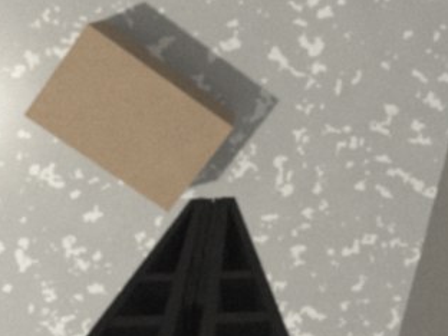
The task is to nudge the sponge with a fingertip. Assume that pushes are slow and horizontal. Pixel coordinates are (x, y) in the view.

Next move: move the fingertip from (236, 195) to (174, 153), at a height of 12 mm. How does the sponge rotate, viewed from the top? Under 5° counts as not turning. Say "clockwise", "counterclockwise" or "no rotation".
no rotation
